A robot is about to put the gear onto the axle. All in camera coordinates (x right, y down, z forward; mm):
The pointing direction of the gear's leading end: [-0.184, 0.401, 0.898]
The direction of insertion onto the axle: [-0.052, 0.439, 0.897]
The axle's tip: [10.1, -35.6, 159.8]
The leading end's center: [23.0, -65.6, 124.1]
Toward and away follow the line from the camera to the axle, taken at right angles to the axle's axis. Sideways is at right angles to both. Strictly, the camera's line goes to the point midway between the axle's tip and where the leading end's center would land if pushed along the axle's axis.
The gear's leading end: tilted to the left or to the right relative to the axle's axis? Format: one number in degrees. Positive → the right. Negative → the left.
-8
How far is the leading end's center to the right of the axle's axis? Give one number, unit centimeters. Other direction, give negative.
+0.81
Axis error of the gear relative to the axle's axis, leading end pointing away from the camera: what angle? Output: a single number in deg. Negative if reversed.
0
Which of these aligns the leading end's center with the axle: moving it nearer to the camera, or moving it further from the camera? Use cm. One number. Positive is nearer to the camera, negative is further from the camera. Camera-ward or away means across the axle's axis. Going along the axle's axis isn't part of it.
+1.32
